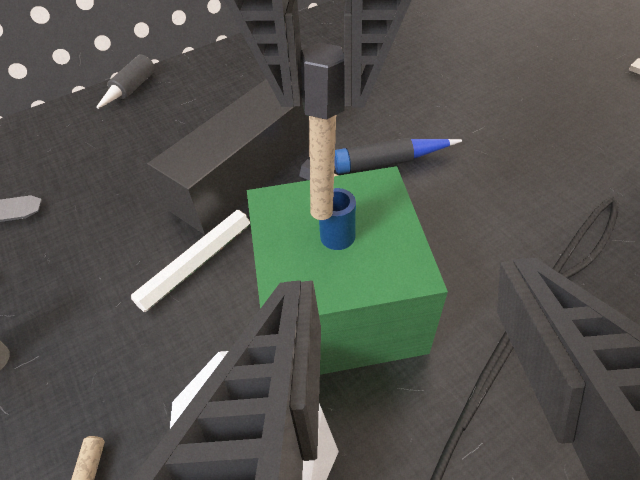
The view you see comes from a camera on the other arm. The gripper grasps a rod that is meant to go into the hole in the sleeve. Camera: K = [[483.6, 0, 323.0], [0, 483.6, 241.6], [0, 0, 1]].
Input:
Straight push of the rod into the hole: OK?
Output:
No. Swing the rod's top 3° left, pivoting on its bottom. Move the rod 7 mm right and 8 mm away from the camera. Then slide it straight in.
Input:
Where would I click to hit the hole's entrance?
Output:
(336, 201)
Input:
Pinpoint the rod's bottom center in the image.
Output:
(321, 213)
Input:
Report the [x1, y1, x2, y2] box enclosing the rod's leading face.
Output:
[313, 207, 330, 219]
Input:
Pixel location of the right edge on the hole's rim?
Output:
(350, 200)
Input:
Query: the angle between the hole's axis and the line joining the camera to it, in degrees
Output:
43°
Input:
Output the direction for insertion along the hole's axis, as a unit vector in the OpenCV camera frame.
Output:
[0.04, 0.62, 0.78]
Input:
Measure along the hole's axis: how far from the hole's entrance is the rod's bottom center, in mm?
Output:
1 mm
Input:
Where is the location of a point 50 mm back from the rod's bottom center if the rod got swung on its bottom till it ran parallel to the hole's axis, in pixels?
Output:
(315, 121)
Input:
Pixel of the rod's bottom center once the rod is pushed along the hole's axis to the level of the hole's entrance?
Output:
(321, 214)
